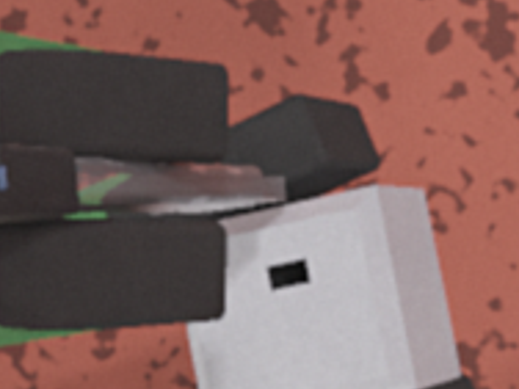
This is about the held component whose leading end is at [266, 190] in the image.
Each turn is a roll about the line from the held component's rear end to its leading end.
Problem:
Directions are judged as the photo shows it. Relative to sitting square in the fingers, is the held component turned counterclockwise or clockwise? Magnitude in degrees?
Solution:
8° counterclockwise
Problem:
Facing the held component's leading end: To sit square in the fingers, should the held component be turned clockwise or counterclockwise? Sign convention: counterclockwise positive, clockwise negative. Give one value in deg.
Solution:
8
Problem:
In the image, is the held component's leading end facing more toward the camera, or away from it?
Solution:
away
